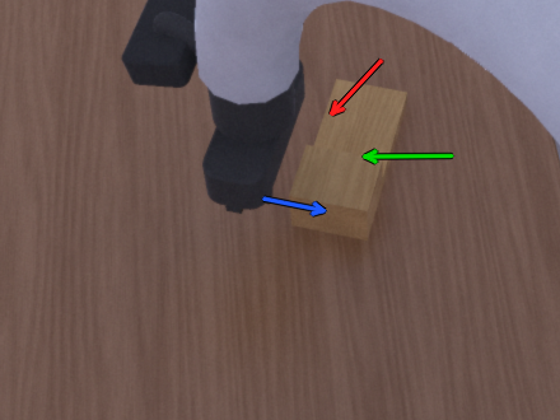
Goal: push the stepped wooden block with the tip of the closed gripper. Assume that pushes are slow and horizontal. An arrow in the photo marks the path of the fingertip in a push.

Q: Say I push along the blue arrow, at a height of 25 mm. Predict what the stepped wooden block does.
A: It slides, and turns counterclockwise by about 20° (seen from above).
